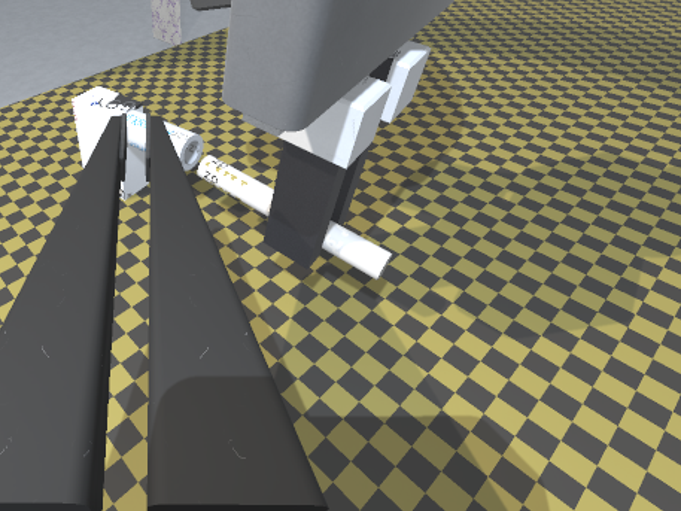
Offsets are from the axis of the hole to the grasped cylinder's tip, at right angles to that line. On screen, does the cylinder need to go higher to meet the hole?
Yes

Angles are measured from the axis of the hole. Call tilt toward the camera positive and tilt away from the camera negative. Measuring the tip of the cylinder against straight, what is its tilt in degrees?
+3°

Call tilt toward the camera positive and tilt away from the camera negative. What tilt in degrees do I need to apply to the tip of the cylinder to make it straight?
-3°

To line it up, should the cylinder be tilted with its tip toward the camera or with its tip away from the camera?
Tilt it 3° with its tip away from the camera.

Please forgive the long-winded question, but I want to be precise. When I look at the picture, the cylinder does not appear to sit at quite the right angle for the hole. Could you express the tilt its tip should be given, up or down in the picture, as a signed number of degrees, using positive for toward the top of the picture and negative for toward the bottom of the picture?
-5°

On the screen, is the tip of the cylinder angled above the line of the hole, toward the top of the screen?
Yes

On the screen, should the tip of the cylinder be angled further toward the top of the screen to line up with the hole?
No

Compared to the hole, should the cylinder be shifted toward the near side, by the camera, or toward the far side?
Toward the far side, 2.6 mm.
